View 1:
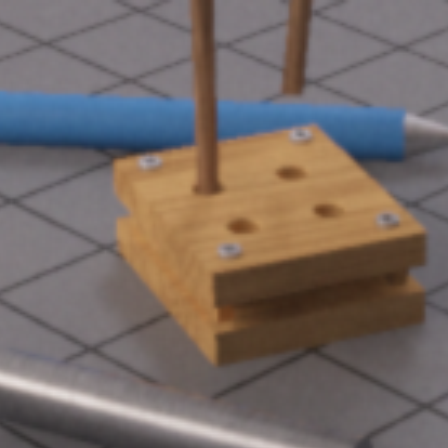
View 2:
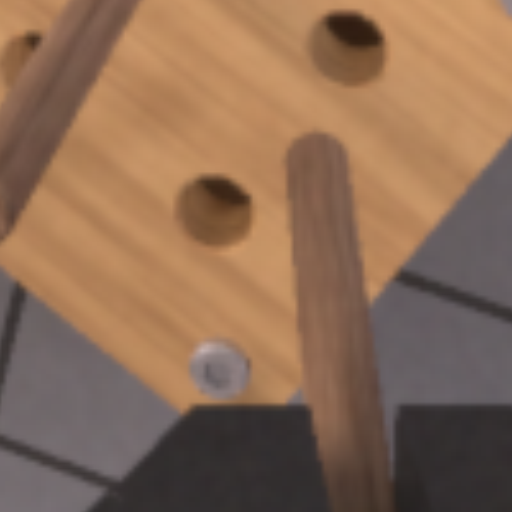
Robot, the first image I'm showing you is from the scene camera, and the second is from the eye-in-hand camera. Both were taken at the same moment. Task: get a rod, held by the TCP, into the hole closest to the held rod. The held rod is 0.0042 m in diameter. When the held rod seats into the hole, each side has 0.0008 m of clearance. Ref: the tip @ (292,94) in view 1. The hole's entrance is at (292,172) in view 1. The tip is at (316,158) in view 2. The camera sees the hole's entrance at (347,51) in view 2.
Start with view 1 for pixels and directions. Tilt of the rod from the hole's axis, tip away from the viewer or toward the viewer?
toward
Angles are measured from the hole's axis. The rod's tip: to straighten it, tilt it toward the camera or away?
Away, by 10°.
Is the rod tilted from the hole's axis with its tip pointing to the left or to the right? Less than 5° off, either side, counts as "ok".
left
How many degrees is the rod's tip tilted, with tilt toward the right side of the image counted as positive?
-7°
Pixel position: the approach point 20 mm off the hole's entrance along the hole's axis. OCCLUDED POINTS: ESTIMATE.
(291,71)
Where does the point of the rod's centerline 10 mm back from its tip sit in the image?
(297,39)
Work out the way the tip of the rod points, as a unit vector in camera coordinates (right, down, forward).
[-0.13, 0.87, 0.47]
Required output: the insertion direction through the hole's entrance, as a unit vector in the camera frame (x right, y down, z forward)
[-0.03, 0.78, 0.63]
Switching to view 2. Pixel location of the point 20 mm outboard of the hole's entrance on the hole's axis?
(303,191)
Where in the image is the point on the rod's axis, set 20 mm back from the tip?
(336,343)
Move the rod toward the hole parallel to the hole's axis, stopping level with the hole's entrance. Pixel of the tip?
(348,52)
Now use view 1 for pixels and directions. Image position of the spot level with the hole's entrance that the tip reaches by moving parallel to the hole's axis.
(293,172)
